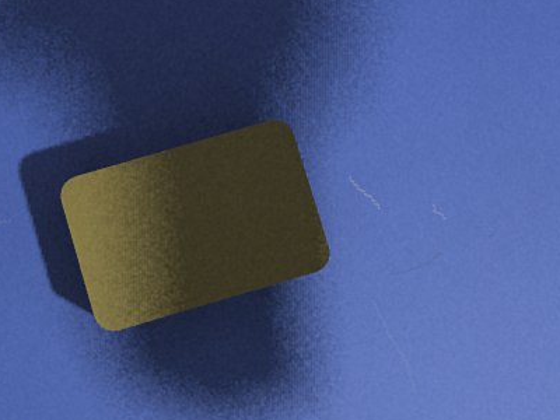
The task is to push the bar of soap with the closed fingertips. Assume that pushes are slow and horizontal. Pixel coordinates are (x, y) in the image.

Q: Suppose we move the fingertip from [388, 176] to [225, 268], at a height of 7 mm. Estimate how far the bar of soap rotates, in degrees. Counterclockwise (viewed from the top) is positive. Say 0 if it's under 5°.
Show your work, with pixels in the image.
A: In the image, it goes mostly left.
The center of mass is at [191, 223].
The push's line passes below the center of mass.
Pushing left, below the center of mass, turns it clockwise.
Answer: -24
